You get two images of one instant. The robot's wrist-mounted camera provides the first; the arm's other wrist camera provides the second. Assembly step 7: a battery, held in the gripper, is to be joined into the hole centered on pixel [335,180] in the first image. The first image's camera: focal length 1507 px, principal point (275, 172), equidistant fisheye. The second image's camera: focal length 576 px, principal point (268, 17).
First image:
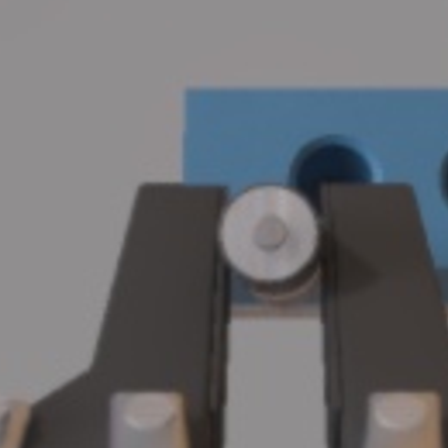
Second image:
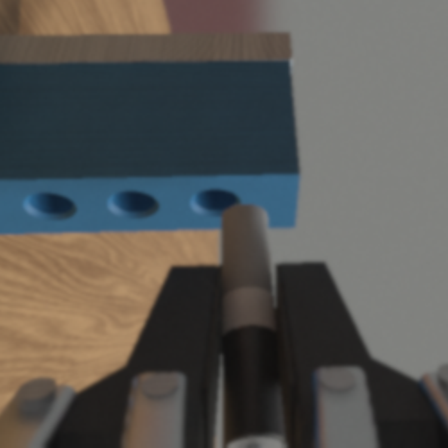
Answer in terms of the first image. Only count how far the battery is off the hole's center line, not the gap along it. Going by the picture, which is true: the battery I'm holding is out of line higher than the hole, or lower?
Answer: lower

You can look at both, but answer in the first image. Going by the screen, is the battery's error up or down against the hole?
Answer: The error is down on the screen.

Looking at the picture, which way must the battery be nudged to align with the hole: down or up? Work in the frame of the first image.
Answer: Up

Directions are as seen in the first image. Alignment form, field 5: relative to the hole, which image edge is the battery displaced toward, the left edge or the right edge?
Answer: Left edge

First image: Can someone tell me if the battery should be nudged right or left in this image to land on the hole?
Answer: It should be nudged right.

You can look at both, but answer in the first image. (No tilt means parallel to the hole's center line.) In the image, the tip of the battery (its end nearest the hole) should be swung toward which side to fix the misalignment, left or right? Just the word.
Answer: left

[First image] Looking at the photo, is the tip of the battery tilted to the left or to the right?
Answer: To the right.

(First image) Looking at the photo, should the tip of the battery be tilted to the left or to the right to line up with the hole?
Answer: To the left.

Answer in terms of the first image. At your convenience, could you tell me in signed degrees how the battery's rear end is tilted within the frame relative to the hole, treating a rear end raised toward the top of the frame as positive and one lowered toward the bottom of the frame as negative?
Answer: -5°

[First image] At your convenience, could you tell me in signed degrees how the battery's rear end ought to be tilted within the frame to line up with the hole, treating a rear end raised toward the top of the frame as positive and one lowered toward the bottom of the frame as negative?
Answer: +5°

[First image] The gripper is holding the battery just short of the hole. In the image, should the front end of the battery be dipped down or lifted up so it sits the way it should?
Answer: down
